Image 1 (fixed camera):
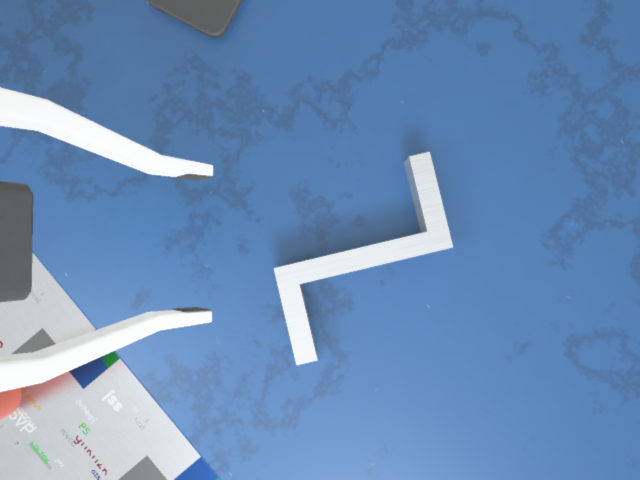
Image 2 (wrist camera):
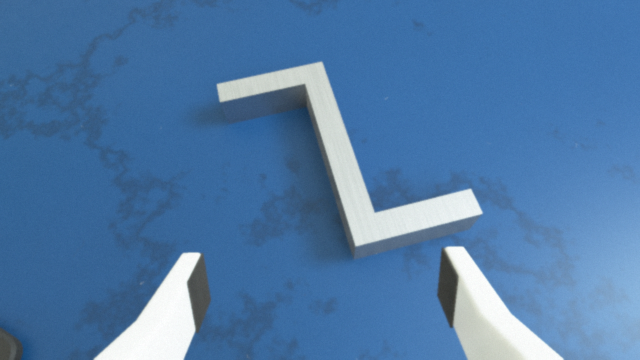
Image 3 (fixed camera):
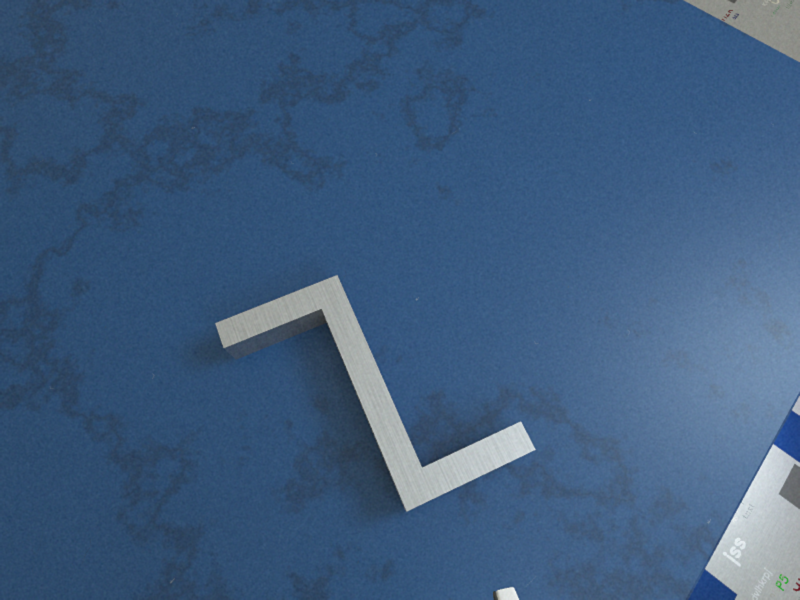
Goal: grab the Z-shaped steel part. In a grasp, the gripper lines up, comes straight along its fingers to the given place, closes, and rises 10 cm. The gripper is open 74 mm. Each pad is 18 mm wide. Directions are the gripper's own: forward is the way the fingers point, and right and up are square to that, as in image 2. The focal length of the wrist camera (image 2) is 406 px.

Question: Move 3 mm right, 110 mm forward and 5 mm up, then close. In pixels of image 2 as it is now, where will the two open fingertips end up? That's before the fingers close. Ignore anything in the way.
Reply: [262, 152] and [392, 149]

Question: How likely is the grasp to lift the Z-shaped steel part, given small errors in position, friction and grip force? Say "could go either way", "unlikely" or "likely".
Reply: could go either way
